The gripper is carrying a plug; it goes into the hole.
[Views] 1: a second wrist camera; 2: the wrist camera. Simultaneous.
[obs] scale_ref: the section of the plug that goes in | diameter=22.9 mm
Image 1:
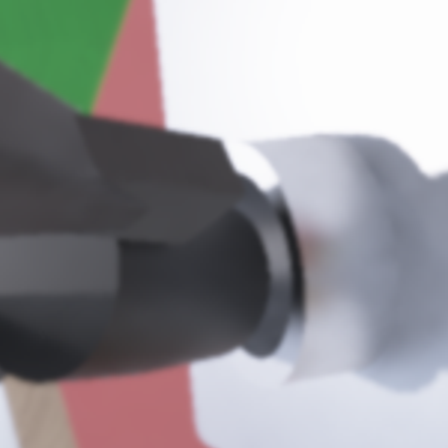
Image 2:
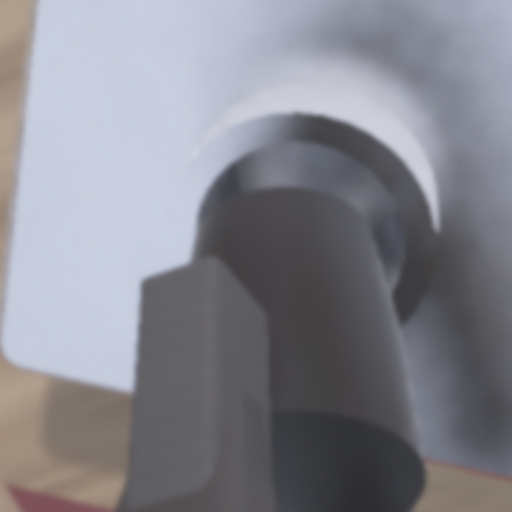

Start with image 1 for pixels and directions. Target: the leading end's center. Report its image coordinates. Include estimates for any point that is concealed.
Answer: [207, 279]
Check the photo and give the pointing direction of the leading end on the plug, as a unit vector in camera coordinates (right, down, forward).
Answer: [0.73, 0.07, 0.68]
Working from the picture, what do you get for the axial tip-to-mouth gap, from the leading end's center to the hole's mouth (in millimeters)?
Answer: 4.7 mm
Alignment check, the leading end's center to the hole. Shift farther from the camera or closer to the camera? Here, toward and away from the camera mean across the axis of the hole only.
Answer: closer
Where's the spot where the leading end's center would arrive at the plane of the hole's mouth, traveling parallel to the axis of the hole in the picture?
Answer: [242, 274]
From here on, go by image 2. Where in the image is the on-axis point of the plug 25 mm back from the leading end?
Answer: [290, 453]
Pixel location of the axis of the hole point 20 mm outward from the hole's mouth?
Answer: [274, 320]
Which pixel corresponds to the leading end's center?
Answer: [283, 247]
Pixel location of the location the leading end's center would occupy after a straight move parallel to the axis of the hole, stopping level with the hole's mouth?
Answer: [288, 231]
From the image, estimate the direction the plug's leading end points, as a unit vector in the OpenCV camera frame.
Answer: [0.00, -0.71, 0.70]
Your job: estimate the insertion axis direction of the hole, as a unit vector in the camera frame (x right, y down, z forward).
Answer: [0.16, -0.31, 0.94]
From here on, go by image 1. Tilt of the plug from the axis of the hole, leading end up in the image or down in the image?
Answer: down
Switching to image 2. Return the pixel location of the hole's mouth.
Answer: [298, 242]
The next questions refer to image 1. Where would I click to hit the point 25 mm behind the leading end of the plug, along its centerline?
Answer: [59, 272]
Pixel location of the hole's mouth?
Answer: [245, 264]
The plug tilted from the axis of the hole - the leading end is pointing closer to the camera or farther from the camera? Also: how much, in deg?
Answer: farther, 27°
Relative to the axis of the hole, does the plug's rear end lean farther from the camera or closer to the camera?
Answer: closer
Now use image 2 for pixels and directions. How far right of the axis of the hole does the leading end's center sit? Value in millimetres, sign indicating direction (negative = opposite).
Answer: -1.4
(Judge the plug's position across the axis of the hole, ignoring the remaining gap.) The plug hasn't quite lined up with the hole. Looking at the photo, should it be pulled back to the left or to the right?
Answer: It should be pulled back to the right.
